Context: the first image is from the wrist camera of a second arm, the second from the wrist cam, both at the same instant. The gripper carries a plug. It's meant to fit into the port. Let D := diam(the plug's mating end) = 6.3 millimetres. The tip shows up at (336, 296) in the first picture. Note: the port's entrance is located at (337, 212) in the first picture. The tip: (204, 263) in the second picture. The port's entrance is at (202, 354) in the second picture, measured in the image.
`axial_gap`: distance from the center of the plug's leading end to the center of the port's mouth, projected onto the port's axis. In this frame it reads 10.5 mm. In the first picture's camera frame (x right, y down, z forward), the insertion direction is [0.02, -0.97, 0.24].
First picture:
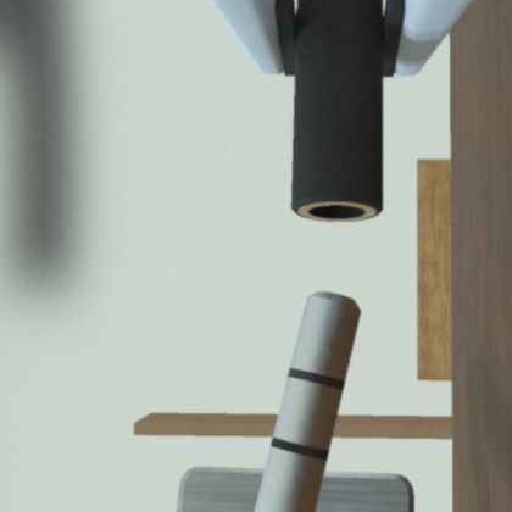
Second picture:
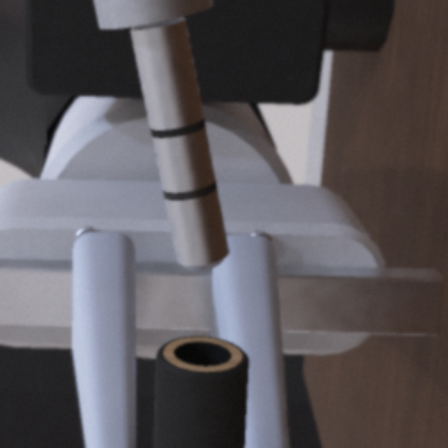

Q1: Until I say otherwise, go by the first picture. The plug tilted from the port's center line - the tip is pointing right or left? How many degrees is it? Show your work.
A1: Tip at (336, 296)
20 mm back along its center line: (293, 476)
If it were straight, that would be at (333, 481)
The difference has a component of 40.2 px left
At about 9.32 px/mm, that's 40.2 / 9.32 = 4.3 mm
Its back end leans asin(4.3 / 20) = 12° that way, so its tip points right
Final answer: 12° right

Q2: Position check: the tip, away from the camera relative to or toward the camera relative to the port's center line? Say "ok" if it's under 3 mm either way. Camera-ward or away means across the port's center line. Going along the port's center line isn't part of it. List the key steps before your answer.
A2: The first picture: tip at (336, 296), port at (337, 212)
The second picture: tip at (204, 263), port at (202, 354)
Let g be the gap along the axis, d the offset away from the first picture's camera, and s the offset to the right in the first picture
s ≈ 0.0 mm
In the first picture it looks 9.5 mm out along the axis: 0.97 g + 0.25 d = 9.5
In the second picture it looks 10.5 mm out along the axis: 0.91 g - 0.42 d + 0.04 s = 10.5
Solving: g = 10.4 mm, d = -2.4 mm
Final answer: ok

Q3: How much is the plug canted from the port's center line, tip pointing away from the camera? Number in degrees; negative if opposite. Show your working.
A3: If it were straight, the plug would be seen about 81° from end-on
It's seen about 82° from end-on
Its back end leans 82 - 81 = 1° away from the camera, so its tip points toward the camera
Final answer: -1
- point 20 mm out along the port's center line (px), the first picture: (334, 383)
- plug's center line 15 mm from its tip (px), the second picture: (181, 142)
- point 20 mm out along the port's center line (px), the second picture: (208, 191)
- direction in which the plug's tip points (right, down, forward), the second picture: [0.20, 0.96, 0.19]
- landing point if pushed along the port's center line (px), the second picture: (201, 345)
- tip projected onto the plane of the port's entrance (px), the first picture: (337, 206)
